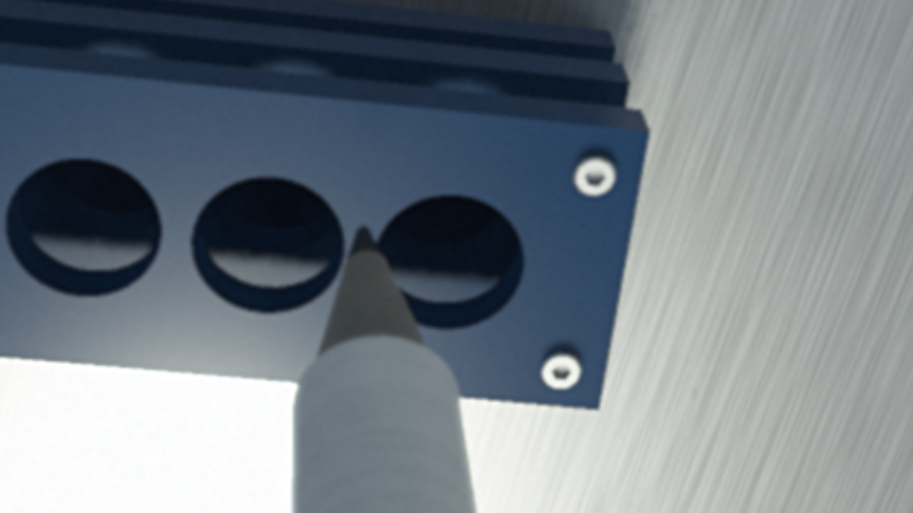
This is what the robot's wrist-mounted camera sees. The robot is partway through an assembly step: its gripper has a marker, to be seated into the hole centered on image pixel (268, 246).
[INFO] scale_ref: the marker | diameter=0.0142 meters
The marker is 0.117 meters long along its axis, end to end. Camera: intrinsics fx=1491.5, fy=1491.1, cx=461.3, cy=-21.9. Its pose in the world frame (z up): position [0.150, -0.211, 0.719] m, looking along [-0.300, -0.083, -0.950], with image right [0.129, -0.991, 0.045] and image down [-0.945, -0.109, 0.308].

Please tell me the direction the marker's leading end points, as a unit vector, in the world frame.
[0.04, 0.06, -1.00]
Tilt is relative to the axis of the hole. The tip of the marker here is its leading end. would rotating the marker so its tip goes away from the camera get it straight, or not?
yes
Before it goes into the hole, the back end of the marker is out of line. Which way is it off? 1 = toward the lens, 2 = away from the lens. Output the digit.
2
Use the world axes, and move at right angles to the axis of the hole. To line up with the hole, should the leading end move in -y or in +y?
+y
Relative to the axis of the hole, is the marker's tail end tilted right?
Yes
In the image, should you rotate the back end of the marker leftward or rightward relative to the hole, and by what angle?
Leftward, 3°
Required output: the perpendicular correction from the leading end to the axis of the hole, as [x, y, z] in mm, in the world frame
[-9.0, 9.8, 0.0]
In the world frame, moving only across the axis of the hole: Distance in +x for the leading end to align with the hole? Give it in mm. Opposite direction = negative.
-9
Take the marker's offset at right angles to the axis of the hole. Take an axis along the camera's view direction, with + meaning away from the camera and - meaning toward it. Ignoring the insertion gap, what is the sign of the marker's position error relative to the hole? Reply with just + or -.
-
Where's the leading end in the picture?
[363, 231]
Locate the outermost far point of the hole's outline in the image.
[261, 313]
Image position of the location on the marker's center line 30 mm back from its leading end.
[376, 415]
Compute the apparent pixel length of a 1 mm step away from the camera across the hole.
8.1
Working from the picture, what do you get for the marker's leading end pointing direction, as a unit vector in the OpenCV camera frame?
[-0.10, -0.35, 0.93]
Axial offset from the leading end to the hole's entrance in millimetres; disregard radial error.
12 mm
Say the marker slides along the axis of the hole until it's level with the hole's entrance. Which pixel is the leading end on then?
[365, 181]
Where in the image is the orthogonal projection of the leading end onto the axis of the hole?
[259, 300]
